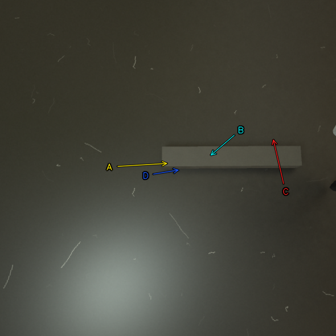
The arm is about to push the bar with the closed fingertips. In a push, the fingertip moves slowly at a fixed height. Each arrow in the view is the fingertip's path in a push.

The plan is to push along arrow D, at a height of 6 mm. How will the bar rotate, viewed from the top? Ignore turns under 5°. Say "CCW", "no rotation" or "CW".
no rotation

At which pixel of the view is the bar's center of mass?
[230, 157]

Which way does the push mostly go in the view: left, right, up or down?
right

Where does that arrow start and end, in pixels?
From [153, 174] to [178, 170]
